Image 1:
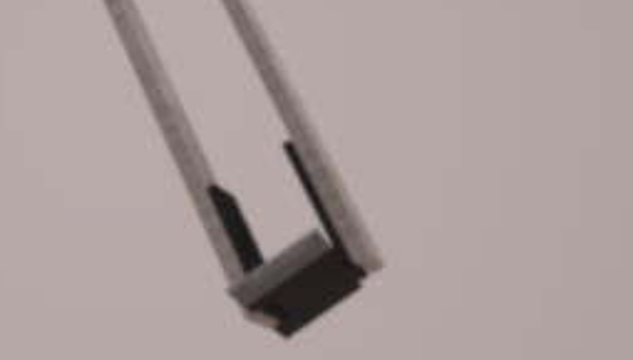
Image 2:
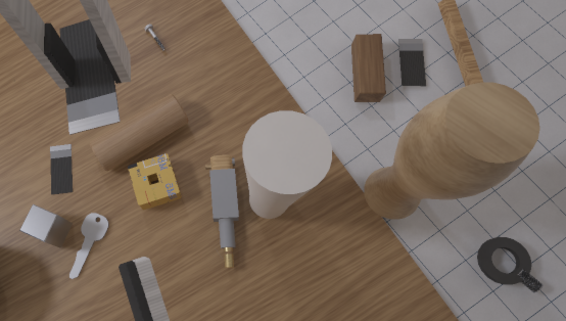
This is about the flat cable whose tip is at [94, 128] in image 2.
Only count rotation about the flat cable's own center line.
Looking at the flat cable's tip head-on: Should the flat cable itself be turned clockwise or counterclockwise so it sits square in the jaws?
Clockwise

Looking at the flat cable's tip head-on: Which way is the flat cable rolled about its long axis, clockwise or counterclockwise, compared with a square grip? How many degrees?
Counterclockwise, 8°

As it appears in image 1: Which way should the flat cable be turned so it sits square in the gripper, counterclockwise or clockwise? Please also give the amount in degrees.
Clockwise, 8°
